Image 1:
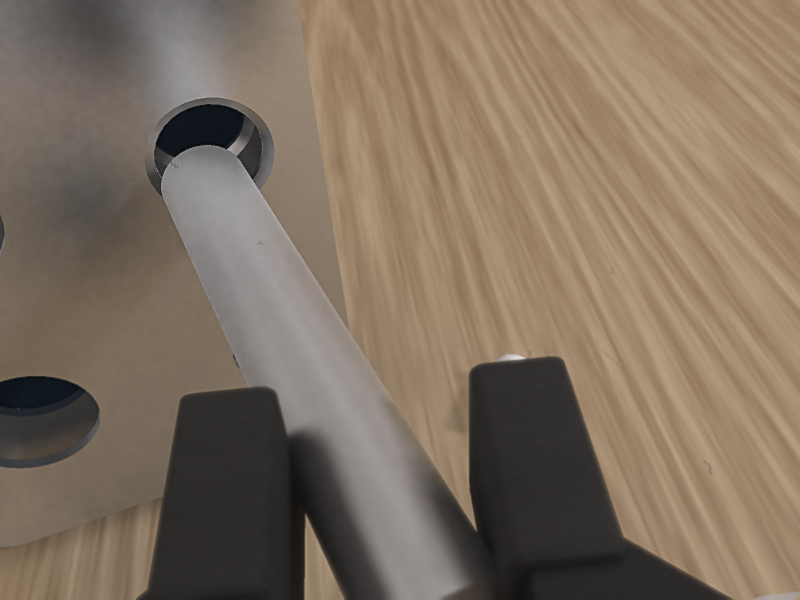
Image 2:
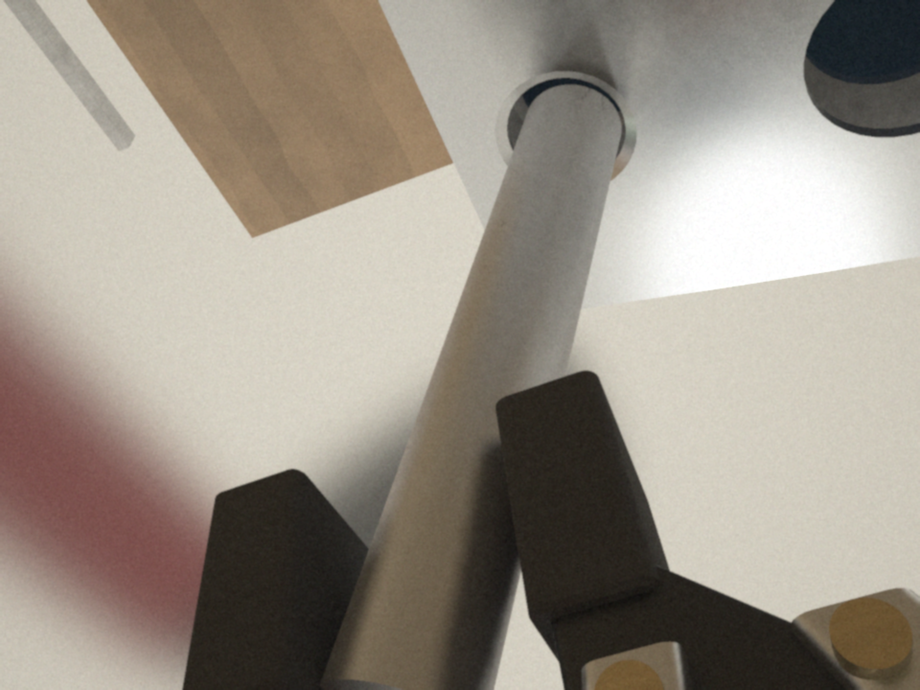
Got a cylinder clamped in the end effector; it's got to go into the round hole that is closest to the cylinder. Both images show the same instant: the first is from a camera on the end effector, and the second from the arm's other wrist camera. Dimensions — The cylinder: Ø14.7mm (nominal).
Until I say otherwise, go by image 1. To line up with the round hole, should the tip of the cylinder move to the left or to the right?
Right
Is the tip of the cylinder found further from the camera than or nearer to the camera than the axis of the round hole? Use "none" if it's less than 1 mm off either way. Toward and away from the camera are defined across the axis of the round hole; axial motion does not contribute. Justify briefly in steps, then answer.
Image 1: tip at (204,184), round hole at (211,158)
Image 2: tip at (572,127), round hole at (564,136)
Let g be the gap along the axis, d the offset away from image 1's camera, and s the offset to the right in image 1
s ≈ -2.7 mm
In image 1 it looks 3.8 mm out along the axis: 0.5 g + 0.87 d + 0.02 s = 3.8
In image 2 it looks -1.4 mm out along the axis: 0.54 g - 0.73 d + 0.42 s = -1.4
Solving: g = 3.1 mm, d = 2.7 mm
Answer: Further
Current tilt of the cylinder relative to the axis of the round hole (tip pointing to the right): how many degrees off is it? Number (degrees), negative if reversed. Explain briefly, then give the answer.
Tip at (204,184)
50 mm back along its center line: (305,369)
If it were straight, that would be at (275,382)
The difference has a component of 32.4 px to the right
At about 7.95 px/mm, that's 32.4 / 7.95 = 4.1 mm
Its back end leans asin(4.1 / 50) = 5° that way, so its tip points to the left
Answer: -5
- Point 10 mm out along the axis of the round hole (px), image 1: (222,187)
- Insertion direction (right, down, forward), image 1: [-0.36, -0.61, 0.71]
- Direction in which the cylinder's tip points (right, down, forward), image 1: [-0.43, -0.58, 0.69]
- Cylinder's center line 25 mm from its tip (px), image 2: (541,234)
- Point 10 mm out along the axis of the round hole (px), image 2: (558,173)
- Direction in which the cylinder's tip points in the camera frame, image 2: [0.25, -0.74, 0.63]
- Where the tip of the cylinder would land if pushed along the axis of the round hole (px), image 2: (574,117)
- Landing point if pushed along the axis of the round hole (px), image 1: (201,175)
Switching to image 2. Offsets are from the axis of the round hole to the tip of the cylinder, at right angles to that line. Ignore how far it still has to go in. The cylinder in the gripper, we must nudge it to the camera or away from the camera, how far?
Away from the camera, 3.6 mm.
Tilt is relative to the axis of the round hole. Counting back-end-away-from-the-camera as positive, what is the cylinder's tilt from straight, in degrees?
2 degrees
